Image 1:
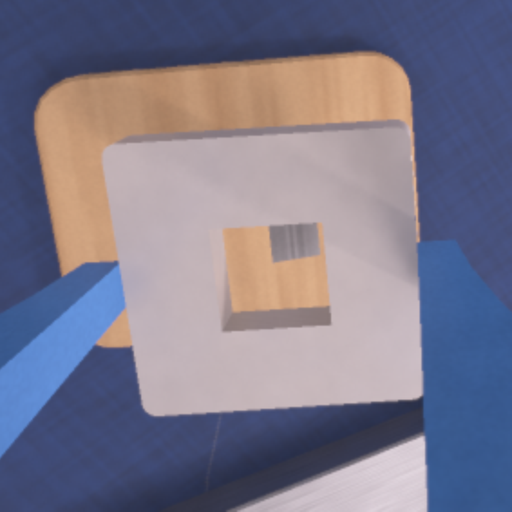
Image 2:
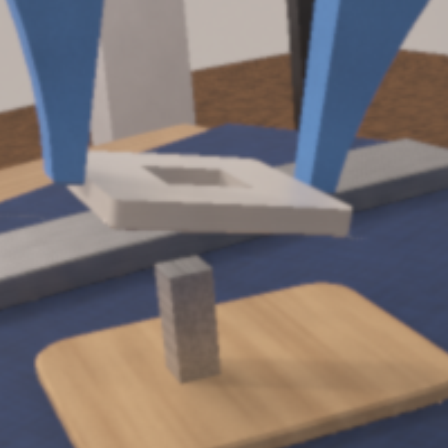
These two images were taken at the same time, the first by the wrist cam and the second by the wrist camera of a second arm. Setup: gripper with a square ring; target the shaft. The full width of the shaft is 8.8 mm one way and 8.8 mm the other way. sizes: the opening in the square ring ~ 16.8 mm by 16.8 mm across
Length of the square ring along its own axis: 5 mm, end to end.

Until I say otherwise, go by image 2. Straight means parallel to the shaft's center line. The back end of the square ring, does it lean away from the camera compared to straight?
Yes
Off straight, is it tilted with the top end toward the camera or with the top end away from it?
Top away
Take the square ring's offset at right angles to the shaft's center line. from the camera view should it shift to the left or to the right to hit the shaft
to the left
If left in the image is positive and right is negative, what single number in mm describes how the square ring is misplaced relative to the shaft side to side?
-2.9 mm
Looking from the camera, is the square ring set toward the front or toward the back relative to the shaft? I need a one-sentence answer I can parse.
It is set toward the front.
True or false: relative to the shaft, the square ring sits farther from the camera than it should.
False
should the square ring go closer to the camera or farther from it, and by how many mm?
farther from the camera, 1.8 mm
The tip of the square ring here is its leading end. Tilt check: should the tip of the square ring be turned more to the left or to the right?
right
